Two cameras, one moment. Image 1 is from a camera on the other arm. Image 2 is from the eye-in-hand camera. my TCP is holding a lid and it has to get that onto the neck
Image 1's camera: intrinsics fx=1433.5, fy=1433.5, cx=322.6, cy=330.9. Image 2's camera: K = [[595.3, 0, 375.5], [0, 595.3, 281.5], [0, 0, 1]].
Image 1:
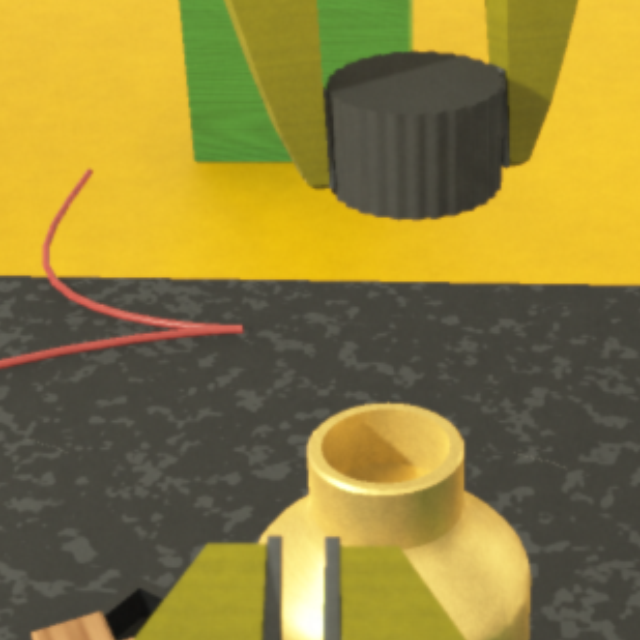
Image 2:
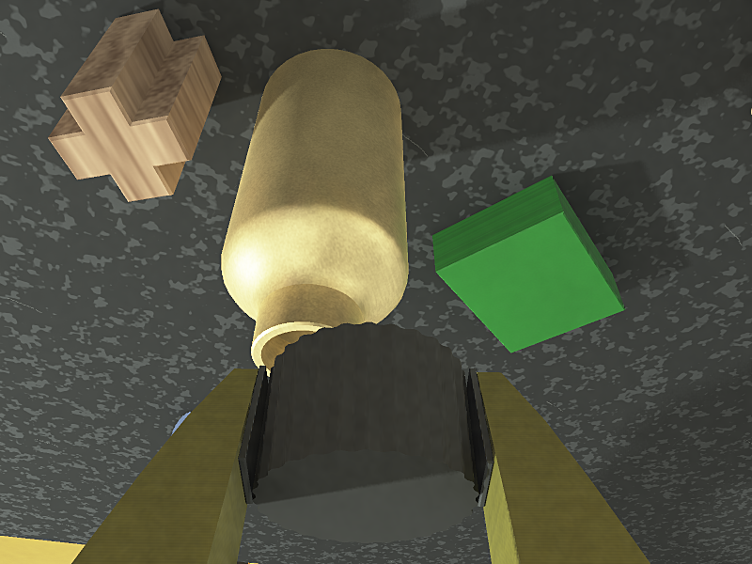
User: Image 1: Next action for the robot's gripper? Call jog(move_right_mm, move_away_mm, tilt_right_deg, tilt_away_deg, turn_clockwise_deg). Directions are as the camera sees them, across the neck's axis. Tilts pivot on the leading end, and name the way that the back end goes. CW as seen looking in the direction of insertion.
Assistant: jog(-6.8, -42.8, 0, 0, 0)
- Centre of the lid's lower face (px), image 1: [415, 182]
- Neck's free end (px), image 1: [385, 444]
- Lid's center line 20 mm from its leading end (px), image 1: [414, 88]
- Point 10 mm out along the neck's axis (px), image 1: [384, 400]
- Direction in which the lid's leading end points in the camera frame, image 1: [0.04, 0.86, 0.51]
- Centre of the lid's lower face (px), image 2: [367, 383]
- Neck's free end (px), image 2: [306, 358]
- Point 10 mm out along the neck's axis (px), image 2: [303, 391]
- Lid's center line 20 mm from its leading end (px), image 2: [365, 493]
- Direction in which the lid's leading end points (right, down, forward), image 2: [0.00, -0.73, 0.68]
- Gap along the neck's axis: 33.8 mm
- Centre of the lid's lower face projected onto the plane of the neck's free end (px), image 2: [369, 250]
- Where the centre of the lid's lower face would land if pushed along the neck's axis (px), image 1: [417, 328]
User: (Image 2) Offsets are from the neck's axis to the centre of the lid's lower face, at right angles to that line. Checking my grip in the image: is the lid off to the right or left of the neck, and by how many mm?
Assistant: Right, 13.2 mm
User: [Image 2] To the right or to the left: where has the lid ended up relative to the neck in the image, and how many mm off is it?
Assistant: To the right, 13.2 mm
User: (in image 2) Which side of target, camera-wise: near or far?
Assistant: Near.
